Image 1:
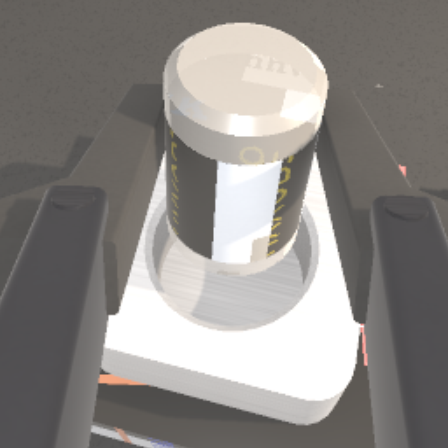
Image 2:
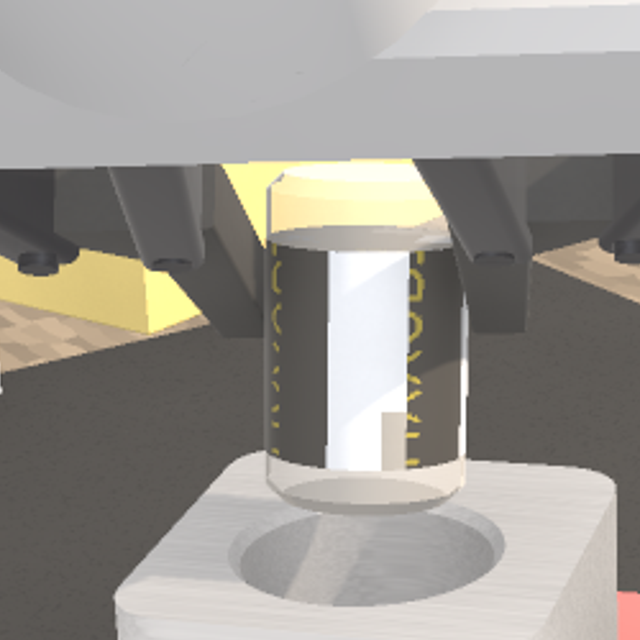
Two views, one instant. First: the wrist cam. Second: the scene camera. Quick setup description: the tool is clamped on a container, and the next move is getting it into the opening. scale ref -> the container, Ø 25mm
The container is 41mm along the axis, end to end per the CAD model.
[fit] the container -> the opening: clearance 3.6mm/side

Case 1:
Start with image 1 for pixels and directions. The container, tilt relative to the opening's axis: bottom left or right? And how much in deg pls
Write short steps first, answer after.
Bottom at [232, 223]
30 mm back along its center line: [242, 115]
If it were straight, that would be at [233, 139]
The difference has a component of 9.1 px right
At about 6.29 px/mm, that's 9.1 / 6.29 = 1.4 mm
Its top leans asin(1.4 / 30) = 3° that way, so its bottom points left
Answer: 3° left
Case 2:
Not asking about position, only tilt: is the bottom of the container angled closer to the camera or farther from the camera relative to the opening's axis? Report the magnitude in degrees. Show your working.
Bottom at [232, 223]
30 mm back along its center line: [242, 115]
If it were straight, that would be at [233, 139]
The difference has a component of 25.6 px farther from the camera
At about 5.23 px/mm, that's 25.6 / 5.23 = 4.9 mm
Its top leans asin(4.9 / 30) = 9° that way, so its bottom points closer to the camera
Answer: 9° closer
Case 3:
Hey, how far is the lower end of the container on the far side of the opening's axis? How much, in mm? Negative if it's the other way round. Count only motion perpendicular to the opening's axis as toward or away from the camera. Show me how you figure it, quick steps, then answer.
Image 1: bottom at [232, 223], opening at [231, 242]
Image 2: bottom at [364, 496], opening at [366, 547]
Let g be the gap along the axis, d the offset away from image 1's camera, and s the offset to the right in image 1
s ≈ 0.0 mm
In image 1 it looks 3.6 mm out along the axis: 0.4 g + 0.91 d = 3.6
In image 2 it looks 6.5 mm out along the axis: 0.92 g + 0.4 d - 0.03 s = 6.5
Solving: g = 6.6 mm, d = 1.1 mm
Answer: 1.1
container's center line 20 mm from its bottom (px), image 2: [366, 339]
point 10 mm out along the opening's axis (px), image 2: [362, 474]
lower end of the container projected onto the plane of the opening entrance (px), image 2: [366, 544]
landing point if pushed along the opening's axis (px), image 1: [232, 237]
